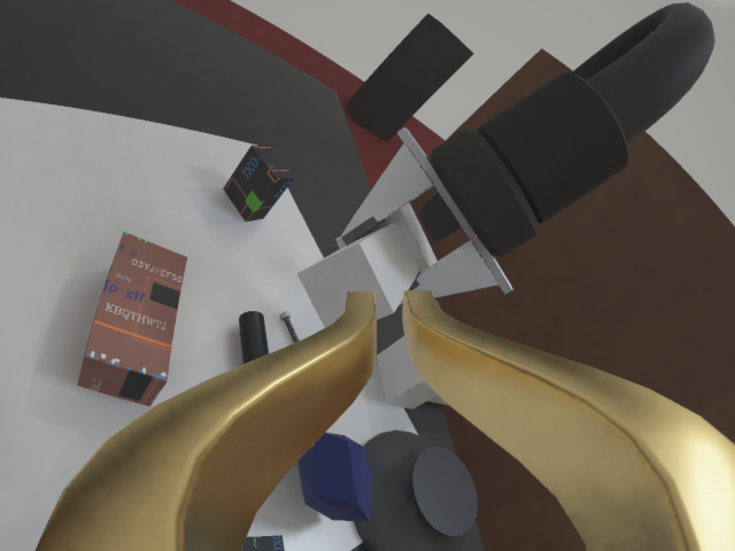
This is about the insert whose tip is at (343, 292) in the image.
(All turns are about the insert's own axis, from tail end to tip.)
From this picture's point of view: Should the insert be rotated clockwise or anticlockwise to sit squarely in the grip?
anticlockwise
